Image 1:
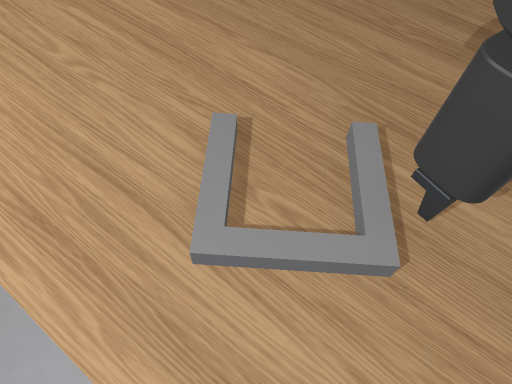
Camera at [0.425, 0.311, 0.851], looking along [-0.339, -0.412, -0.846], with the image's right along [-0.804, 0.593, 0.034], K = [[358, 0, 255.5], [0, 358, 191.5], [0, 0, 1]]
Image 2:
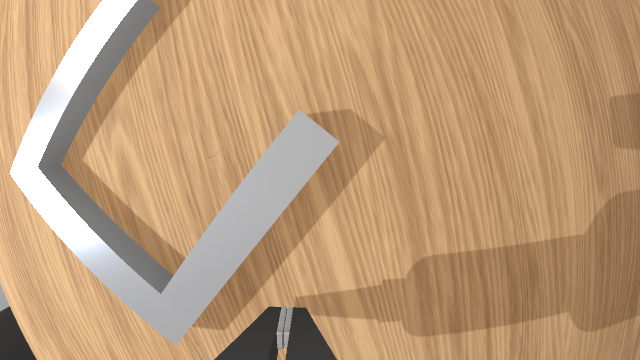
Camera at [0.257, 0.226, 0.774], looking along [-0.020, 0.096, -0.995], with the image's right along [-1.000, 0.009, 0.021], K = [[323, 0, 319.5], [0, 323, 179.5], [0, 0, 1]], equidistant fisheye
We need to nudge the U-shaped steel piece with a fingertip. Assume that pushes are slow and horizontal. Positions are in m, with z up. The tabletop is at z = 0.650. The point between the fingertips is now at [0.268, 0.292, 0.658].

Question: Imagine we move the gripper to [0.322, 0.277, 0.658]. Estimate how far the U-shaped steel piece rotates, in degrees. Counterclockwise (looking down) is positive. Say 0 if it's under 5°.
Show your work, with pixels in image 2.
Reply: The push goes from [287, 314] to [158, 275].
In image 2, it goes mostly left.
The center of mass is at [124, 181].
The push's line passes below the center of mass.
Pushing left, below the center of mass, turns it clockwise.
Answer: -14

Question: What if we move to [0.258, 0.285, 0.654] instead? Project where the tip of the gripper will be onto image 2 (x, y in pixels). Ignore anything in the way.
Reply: [312, 294]

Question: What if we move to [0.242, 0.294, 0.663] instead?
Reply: [352, 324]

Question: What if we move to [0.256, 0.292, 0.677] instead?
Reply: [318, 339]
